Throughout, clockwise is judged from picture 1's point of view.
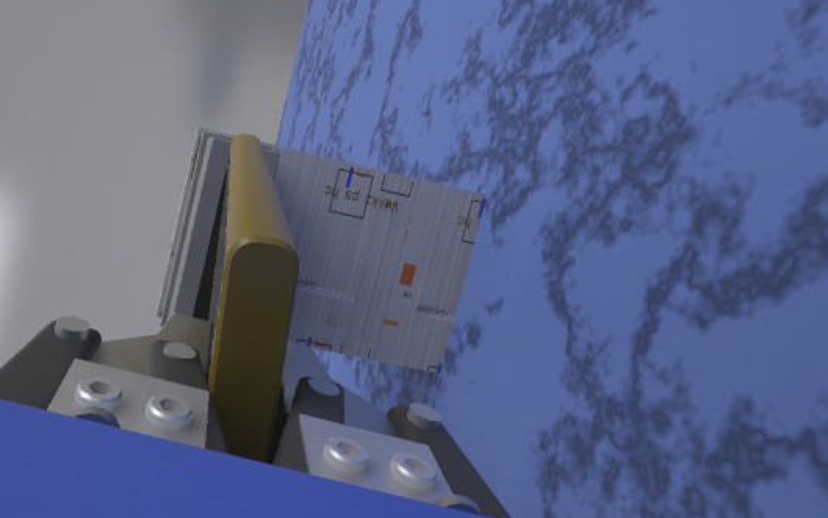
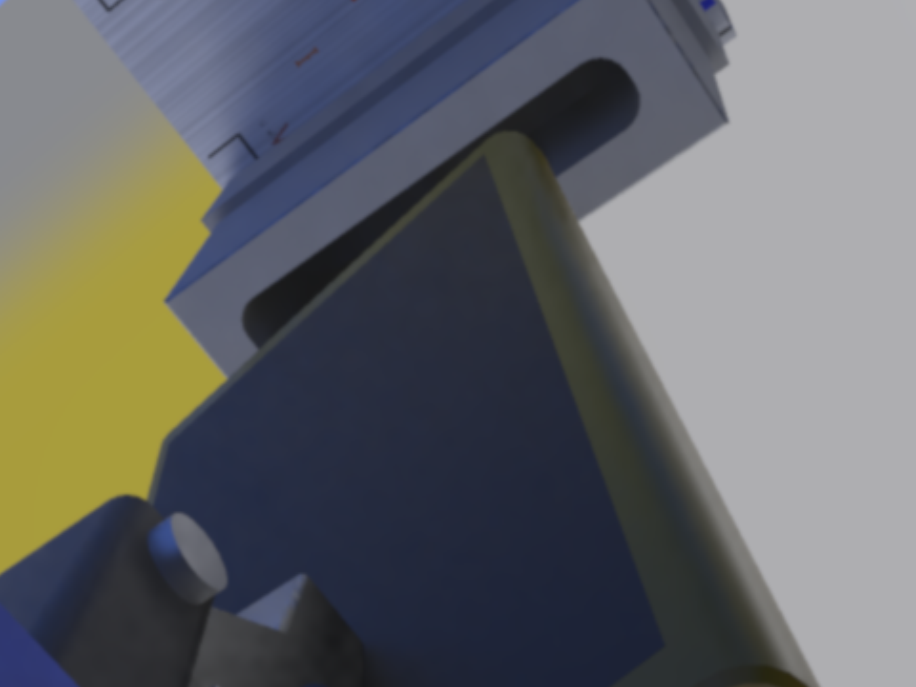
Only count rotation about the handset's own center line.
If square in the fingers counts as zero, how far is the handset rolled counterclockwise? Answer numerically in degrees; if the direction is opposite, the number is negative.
8
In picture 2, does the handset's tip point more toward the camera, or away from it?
Away
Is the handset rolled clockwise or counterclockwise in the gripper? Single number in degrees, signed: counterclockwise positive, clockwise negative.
8
